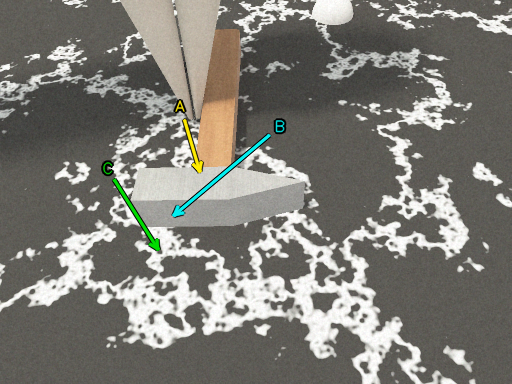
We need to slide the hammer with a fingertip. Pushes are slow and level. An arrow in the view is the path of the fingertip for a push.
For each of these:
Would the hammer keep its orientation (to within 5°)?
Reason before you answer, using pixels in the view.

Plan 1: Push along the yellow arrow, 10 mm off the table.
Center of mass: (207, 184)
Path: (184, 120) to (199, 171)
Looking along the push, its line passes 2 mm right of the center of mass.
The fingertip meets that side 73° from head-on, so it slides along it, and the force ends up left of the center of mass.
That turns it clockwise.
Answer: No.
